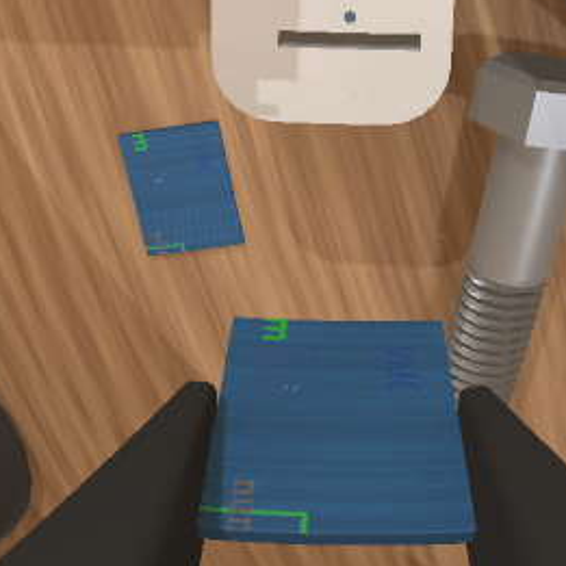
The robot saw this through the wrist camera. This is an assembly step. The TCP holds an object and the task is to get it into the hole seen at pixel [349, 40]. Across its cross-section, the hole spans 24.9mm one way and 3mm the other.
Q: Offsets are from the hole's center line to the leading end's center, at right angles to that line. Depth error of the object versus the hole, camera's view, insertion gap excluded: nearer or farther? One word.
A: farther
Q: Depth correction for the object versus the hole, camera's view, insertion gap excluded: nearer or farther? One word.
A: nearer
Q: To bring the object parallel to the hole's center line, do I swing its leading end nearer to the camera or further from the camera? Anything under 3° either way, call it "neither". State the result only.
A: Further
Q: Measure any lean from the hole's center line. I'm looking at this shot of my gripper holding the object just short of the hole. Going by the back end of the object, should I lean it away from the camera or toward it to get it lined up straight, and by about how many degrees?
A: Toward the camera, 7°
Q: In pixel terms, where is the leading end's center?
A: (337, 326)
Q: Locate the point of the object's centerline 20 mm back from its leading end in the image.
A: (336, 447)
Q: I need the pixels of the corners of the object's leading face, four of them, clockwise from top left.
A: (233, 315), (442, 319), (440, 333), (234, 329)
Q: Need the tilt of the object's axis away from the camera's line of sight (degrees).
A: 39°
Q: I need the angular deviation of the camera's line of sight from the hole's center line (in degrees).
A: 13°
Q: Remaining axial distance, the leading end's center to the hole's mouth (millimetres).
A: Unclear from nearly end-on: roughly 56 to 73 mm. A side view would help.
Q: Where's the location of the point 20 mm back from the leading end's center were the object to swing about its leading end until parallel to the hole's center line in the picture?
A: (333, 429)
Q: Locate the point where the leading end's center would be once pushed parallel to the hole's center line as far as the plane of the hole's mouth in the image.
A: (343, 154)
